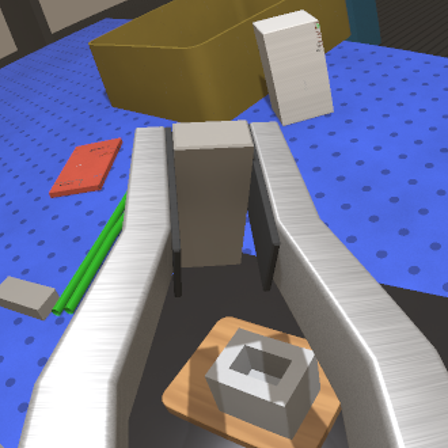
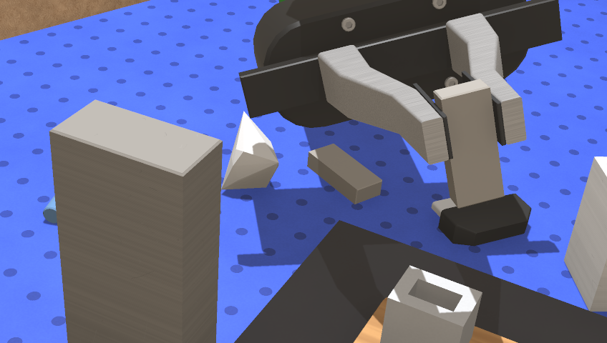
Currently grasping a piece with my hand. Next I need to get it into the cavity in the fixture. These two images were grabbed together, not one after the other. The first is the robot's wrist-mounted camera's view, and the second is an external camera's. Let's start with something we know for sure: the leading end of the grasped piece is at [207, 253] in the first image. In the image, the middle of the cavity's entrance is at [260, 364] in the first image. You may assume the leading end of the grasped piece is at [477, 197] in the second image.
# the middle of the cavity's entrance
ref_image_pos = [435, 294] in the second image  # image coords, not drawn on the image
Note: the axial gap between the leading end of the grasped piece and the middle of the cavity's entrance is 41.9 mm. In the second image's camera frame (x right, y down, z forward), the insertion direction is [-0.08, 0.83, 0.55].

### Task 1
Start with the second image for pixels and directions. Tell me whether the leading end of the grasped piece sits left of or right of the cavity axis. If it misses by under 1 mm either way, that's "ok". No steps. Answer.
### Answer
Right
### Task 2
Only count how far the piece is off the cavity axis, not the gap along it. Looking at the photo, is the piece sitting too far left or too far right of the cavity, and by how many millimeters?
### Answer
Too far right, 6 mm
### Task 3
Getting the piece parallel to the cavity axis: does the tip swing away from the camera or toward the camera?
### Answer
Away
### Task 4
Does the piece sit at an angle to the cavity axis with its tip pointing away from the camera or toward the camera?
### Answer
Toward
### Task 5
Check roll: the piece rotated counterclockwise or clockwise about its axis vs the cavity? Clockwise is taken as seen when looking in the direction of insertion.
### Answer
Counterclockwise
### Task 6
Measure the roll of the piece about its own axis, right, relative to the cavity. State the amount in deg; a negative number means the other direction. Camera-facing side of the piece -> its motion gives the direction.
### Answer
37
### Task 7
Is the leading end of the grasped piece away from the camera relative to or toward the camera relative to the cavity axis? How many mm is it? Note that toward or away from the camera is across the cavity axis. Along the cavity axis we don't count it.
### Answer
Toward, 2 mm
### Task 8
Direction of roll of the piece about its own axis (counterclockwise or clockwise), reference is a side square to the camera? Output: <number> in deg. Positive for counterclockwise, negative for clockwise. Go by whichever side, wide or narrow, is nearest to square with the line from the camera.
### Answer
15
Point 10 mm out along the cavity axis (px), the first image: [254, 344]
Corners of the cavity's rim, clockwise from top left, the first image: [244, 344], [292, 360], [276, 386], [228, 368]
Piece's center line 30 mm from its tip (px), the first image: [211, 156]
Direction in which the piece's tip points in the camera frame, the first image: [0.04, 0.73, 0.68]
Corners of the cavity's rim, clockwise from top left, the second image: [418, 278], [462, 295], [453, 311], [407, 294]
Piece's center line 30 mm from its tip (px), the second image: [463, 106]
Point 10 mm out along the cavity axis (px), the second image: [440, 271]
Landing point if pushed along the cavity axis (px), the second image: [454, 302]
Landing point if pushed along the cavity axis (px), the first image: [240, 357]
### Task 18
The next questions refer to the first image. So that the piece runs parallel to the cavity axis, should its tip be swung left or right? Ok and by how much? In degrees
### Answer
Right, 13°
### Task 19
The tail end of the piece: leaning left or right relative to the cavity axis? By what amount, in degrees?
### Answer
Right, 13°
